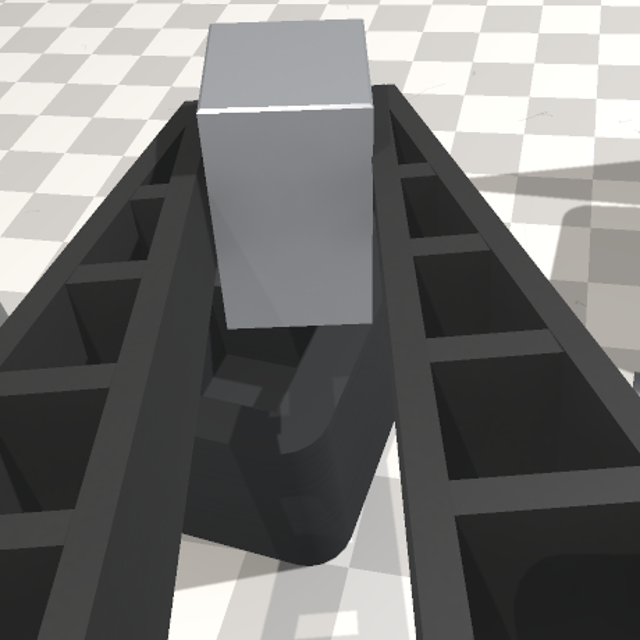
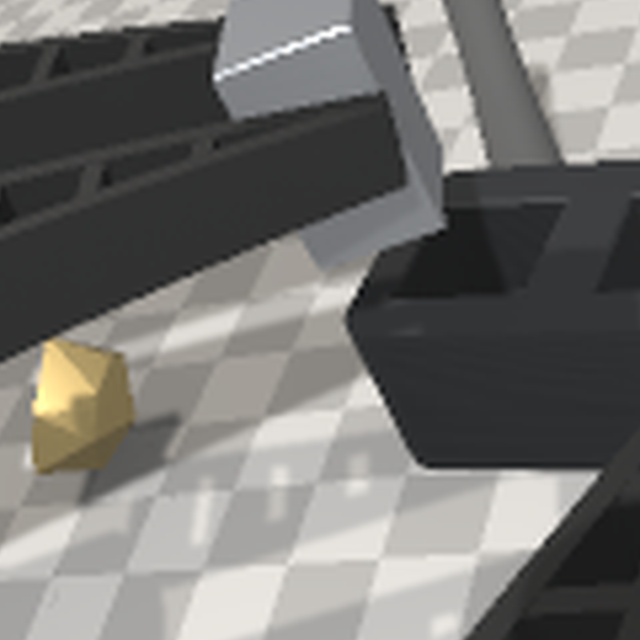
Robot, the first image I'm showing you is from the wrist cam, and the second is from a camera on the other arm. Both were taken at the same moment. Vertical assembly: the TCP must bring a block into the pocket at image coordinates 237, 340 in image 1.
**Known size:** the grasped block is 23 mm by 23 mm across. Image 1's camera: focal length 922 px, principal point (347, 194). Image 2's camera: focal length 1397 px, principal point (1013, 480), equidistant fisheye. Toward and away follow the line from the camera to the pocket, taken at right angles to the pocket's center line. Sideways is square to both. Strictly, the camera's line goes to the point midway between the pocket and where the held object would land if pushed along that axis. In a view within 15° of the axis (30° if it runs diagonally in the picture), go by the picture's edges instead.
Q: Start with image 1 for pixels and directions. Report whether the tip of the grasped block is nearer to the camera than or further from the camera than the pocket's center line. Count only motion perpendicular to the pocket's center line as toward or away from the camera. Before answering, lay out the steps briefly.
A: Image 1: bottom at (299, 276), pocket at (237, 340)
Image 2: bottom at (382, 207), pocket at (479, 246)
Let g be the gap along the axis, d the offset away from image 1's camera, and s the offset to the right in image 1
s ≈ 13.6 mm
In image 1 it looks 7.3 mm out along the axis: 0.7 g + 0.71 d - 0.04 s = 7.3
In image 2 it looks -13.3 mm across the axis (right is positive): 1.0 d - 0.01 s = -13.3
Solving: g = 24.6 mm, d = -13.2 mm
Answer: Nearer

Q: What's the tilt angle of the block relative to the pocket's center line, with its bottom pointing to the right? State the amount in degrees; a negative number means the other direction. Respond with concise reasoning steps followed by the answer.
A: Bottom at (299, 276)
30 mm back along its center line: (290, 133)
If it were straight, that would be at (270, 130)
The difference has a component of 18.2 px to the right
At about 6.74 px/mm, that's 18.2 / 6.74 = 2.7 mm
Its top leans asin(2.7 / 30) = 5° that way, so its bottom points to the left
Answer: -5

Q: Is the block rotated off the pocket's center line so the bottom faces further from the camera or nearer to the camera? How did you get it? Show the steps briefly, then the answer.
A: Bottom at (299, 276)
30 mm back along its center line: (290, 133)
If it were straight, that would be at (270, 130)
The difference has a component of 6.3 px nearer to the camera
At about 3.75 px/mm, that's 6.3 / 3.75 = 1.7 mm
Its top leans asin(1.7 / 30) = 3° that way, so its bottom points further from the camera
Answer: Further

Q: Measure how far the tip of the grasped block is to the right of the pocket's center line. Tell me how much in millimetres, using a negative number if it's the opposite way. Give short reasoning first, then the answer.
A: Bottom at (299, 276), pocket at (237, 340)
Gap along the axis ≈ 24.5 mm
Pushed straight in, it lands at (318, 372)
Its miss has a component of 71.9 px to the right
Scale that way ≈ 5.3 px/mm
Offset = 71.9 / 5.3 = 13.6 mm
Answer: 13.6

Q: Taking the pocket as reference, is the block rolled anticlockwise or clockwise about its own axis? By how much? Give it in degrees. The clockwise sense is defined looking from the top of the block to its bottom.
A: Anticlockwise, 22°

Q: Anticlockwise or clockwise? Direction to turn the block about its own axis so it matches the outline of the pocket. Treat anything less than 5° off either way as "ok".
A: Clockwise

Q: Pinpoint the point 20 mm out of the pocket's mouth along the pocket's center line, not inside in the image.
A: (216, 265)

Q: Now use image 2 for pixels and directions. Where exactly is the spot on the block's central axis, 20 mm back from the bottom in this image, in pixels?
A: (338, 120)

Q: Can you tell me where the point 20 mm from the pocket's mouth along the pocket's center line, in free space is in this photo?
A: (447, 162)

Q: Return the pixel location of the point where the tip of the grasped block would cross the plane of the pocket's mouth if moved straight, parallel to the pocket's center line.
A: (428, 313)
